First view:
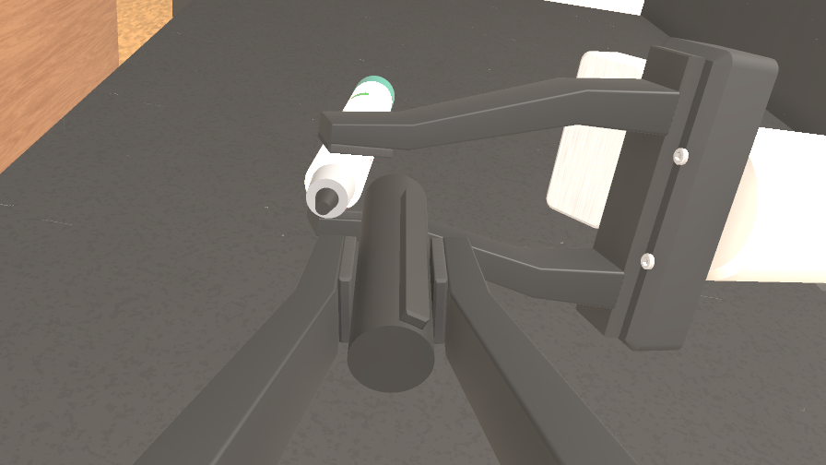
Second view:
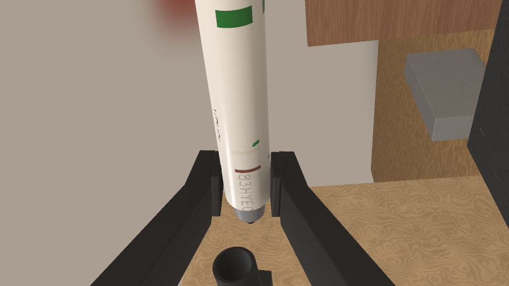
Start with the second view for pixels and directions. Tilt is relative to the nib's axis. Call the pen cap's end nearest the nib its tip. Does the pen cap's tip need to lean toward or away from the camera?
It needs to lean toward the camera.

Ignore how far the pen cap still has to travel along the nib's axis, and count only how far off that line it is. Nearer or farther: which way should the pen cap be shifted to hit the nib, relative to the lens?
Farther

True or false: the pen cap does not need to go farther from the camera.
False

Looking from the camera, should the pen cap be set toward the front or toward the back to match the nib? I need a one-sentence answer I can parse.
It should be set toward the back.

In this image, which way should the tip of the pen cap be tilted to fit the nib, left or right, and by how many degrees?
Right, 6 degrees

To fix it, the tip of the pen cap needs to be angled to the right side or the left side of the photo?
It needs to be angled to the right side.

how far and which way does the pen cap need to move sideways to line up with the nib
7.6 mm right

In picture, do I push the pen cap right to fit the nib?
Yes
